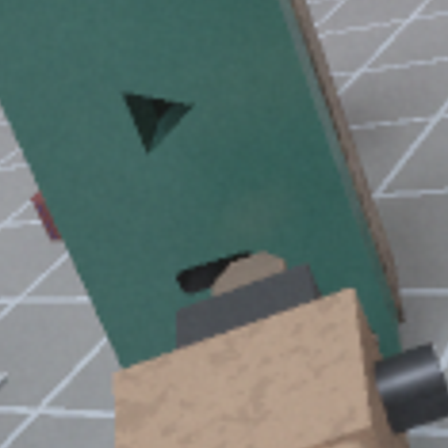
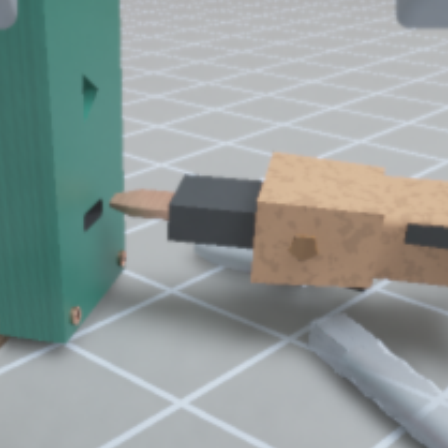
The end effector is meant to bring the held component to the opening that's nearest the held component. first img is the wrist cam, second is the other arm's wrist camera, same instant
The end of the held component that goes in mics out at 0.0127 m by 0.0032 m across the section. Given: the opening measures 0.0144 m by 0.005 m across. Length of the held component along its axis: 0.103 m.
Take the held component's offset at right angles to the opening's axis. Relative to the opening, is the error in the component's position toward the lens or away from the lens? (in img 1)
Toward the lens

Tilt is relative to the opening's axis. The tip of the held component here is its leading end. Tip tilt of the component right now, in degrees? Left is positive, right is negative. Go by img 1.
+4°

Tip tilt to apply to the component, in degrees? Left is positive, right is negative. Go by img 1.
-4°

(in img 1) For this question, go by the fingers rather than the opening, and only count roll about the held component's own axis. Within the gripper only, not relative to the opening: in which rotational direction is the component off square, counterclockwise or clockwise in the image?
Counterclockwise

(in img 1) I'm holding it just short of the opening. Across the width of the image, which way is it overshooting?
To the right.
